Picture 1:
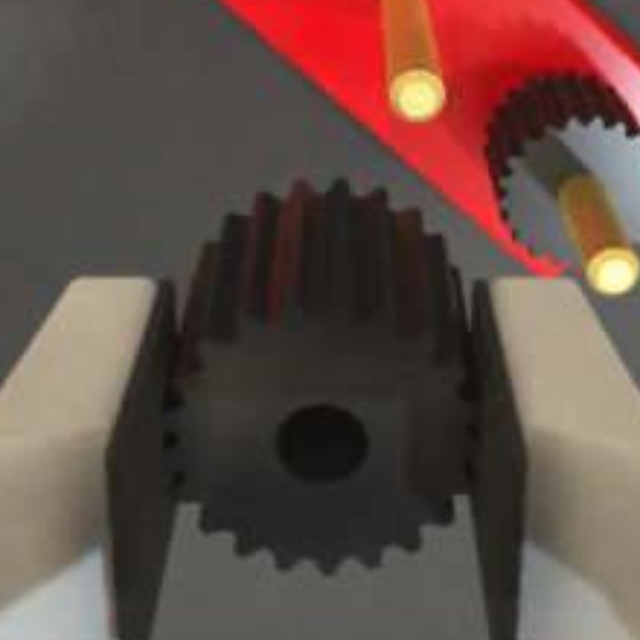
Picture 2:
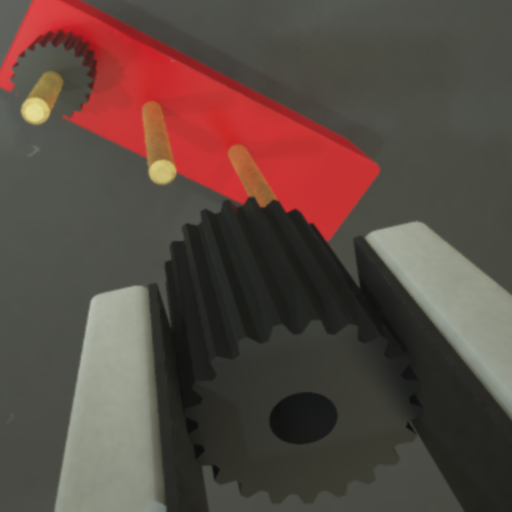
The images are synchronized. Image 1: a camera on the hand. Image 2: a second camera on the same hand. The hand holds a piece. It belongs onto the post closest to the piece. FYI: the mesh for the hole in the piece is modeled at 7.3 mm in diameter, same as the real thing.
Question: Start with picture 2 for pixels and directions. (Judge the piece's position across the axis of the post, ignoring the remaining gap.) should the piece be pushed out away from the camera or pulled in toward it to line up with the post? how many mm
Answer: pushed out away from the camera, 4 mm

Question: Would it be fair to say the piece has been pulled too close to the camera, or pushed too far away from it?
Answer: pulled

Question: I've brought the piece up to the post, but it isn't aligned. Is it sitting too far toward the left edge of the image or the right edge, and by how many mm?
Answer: The right edge, 11 mm

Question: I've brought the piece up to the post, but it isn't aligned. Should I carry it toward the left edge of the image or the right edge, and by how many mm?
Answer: The left edge, 11 mm
